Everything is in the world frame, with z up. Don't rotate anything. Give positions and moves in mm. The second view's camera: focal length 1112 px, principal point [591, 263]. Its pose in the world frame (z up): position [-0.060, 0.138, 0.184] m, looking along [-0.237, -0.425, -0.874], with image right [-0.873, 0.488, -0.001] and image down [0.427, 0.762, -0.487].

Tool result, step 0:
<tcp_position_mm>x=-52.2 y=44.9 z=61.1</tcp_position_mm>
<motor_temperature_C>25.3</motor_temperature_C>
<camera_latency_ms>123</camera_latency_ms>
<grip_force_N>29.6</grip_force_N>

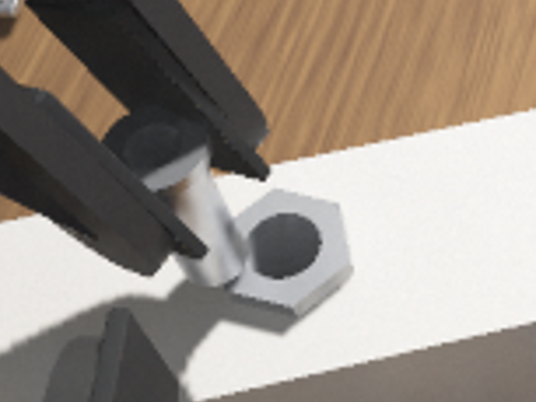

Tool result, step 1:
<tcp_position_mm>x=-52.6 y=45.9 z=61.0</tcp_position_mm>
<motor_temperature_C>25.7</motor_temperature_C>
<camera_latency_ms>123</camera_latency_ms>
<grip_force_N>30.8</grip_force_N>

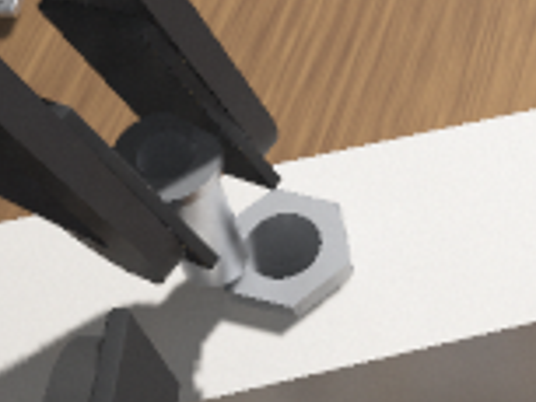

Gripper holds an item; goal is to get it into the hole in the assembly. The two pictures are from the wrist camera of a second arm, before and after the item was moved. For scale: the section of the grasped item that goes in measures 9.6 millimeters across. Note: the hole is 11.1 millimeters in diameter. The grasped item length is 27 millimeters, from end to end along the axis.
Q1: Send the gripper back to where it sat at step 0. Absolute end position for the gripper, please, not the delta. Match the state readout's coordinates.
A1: x=-52.2 y=44.9 z=61.1
